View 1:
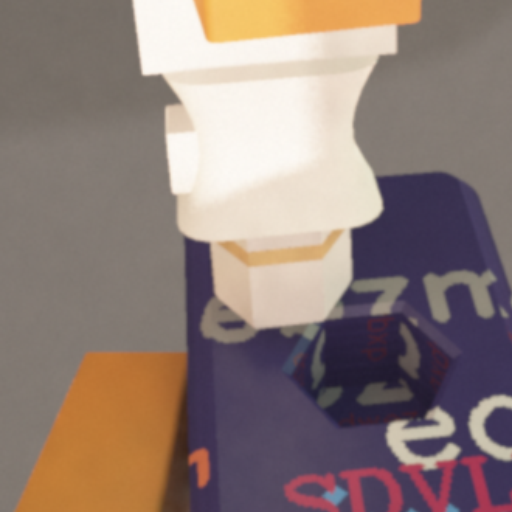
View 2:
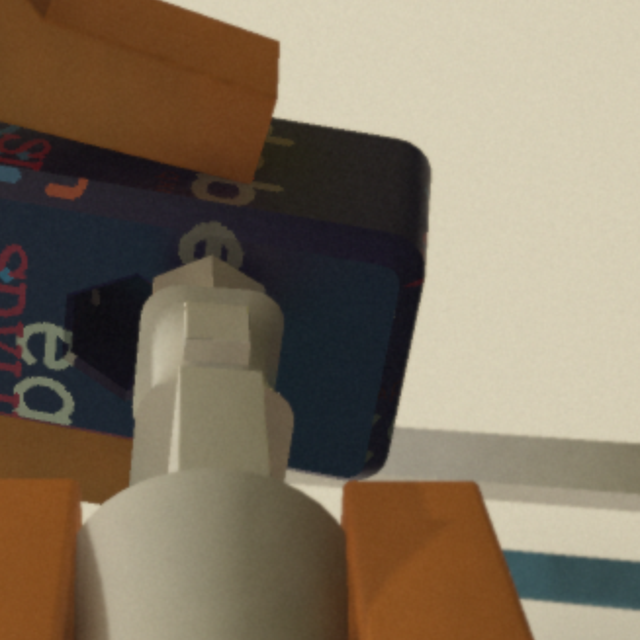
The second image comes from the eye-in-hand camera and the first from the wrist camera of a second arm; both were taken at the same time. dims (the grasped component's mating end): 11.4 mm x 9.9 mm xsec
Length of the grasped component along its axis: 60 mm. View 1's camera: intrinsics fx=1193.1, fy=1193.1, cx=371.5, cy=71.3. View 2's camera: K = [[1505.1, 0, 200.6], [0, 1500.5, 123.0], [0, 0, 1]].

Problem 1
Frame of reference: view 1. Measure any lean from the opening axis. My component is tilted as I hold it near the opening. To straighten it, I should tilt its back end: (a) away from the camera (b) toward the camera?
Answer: b
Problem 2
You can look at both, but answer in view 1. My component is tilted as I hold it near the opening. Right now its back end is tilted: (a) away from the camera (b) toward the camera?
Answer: a
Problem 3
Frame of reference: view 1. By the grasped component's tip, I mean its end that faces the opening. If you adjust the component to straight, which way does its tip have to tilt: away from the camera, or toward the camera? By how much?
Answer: Away from the camera, 10 degrees
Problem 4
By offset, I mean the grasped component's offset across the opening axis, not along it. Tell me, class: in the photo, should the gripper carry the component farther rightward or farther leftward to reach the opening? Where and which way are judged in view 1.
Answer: It should carry it farther rightward.
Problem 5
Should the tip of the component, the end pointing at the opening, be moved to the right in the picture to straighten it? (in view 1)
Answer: No
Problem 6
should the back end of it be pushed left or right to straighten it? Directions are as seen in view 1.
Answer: right
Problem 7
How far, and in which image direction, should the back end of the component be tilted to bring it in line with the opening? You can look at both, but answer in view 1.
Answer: 2° to the right
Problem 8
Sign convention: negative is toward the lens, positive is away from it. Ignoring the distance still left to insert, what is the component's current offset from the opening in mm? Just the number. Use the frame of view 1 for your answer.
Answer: 6.0
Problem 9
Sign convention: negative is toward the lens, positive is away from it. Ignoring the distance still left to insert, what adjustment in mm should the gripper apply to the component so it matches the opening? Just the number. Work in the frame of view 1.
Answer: -6.0
